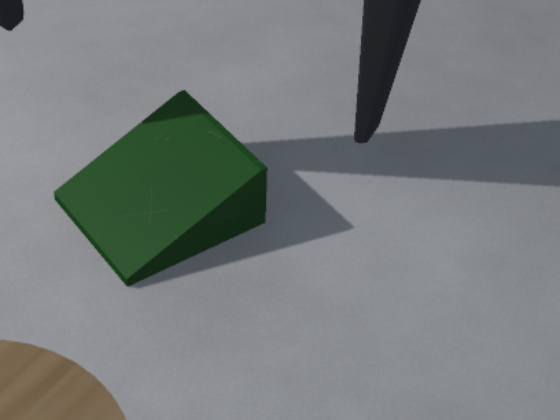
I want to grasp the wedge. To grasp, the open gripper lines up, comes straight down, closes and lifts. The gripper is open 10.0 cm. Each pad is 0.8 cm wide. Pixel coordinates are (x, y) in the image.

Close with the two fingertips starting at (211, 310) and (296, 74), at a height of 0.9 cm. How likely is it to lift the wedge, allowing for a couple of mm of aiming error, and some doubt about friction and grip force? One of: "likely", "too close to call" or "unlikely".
unlikely
